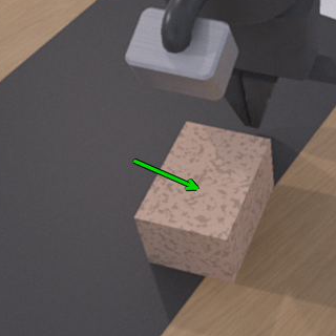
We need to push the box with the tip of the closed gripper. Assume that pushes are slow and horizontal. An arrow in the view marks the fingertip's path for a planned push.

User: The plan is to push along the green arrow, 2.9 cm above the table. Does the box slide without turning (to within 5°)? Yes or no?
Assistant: Yes
